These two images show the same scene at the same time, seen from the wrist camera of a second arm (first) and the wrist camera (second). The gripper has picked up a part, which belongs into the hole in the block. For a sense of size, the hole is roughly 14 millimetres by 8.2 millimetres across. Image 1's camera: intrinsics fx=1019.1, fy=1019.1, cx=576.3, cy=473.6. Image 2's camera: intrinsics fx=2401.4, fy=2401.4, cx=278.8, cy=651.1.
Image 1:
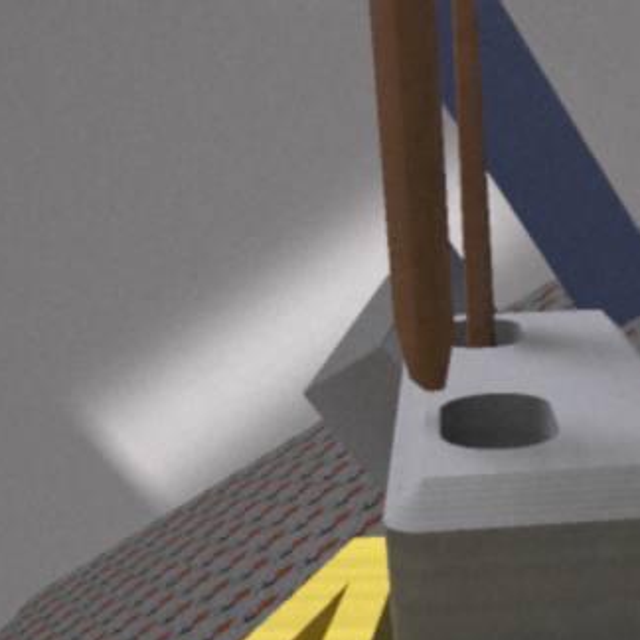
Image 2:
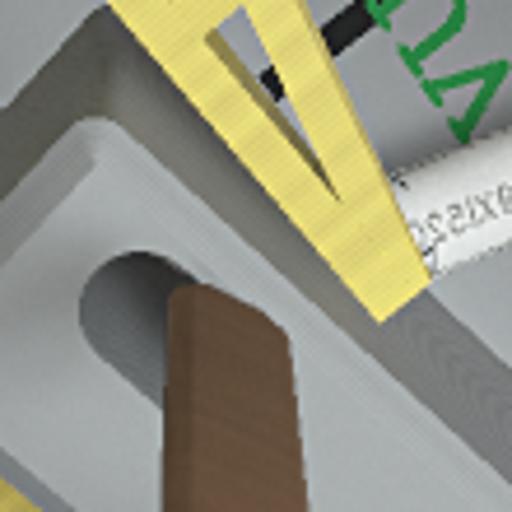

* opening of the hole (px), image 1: (497, 418)
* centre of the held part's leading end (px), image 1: (426, 382)
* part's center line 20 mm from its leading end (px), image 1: (406, 76)
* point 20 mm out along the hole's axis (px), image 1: (483, 121)
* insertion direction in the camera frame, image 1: [0.02, 0.94, 0.34]
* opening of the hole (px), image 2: (174, 341)
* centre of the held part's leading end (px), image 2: (228, 306)
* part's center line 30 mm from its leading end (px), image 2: (235, 475)
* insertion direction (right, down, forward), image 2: [-0.04, -0.43, 0.90]
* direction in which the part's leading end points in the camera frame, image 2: [-0.03, -0.43, 0.90]
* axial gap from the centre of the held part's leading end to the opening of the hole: 2.8 mm
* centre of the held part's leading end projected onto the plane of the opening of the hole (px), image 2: (227, 293)
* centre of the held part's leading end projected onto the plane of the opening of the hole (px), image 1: (429, 420)
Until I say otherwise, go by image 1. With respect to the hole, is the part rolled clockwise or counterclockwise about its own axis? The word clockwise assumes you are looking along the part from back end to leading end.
counterclockwise
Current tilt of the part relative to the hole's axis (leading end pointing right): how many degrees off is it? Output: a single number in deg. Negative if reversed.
0
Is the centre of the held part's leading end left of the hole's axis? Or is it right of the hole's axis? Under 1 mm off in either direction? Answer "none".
left
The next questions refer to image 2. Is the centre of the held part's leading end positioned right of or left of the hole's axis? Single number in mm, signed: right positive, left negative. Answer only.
3.6
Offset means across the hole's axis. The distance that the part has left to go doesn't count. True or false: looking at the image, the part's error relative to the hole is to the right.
True
